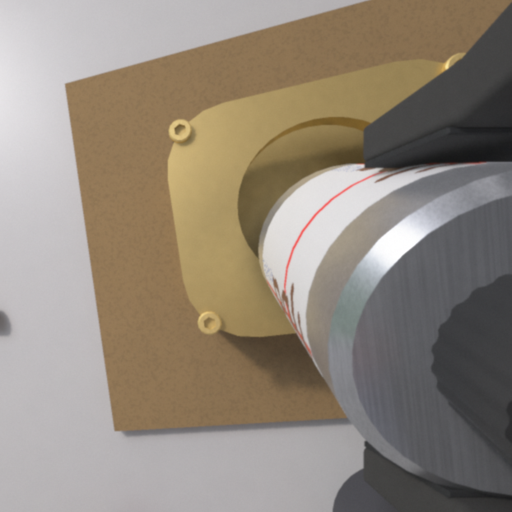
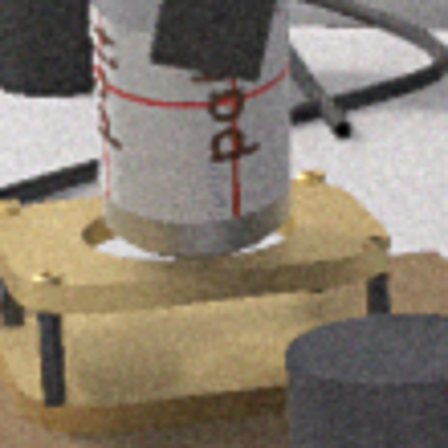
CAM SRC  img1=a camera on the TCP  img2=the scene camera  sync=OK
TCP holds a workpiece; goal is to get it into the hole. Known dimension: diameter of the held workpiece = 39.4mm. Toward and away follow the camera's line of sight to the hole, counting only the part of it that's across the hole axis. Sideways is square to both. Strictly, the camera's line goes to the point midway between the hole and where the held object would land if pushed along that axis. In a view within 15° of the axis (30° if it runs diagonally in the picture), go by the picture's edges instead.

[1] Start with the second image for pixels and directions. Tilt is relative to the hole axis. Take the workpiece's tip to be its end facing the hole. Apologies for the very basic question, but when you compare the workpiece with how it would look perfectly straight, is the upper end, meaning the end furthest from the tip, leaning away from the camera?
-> No
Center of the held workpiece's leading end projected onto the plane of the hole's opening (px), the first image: (333, 246)
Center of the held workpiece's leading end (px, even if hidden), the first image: (341, 244)
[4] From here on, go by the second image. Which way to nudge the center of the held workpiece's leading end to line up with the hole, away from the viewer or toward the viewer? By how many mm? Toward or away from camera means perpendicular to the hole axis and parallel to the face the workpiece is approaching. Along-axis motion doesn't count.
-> Away, 11.7 mm
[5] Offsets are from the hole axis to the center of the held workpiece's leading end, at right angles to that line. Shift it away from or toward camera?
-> Away
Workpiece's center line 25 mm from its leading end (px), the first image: (382, 267)
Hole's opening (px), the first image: (327, 202)
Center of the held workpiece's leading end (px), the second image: (197, 214)
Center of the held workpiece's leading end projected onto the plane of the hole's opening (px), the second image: (198, 243)
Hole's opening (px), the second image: (189, 228)
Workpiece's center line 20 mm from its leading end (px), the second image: (194, 130)
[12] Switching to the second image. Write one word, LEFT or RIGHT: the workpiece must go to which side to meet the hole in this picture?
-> LEFT
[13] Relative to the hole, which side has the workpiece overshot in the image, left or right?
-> Right
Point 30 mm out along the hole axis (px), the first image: (374, 175)
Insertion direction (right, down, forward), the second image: [0.03, 0.97, 0.22]
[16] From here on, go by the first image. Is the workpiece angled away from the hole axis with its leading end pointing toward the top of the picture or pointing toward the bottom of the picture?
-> Up
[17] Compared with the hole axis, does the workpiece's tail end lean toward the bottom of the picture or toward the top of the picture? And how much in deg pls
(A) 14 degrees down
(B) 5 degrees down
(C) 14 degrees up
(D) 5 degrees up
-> A
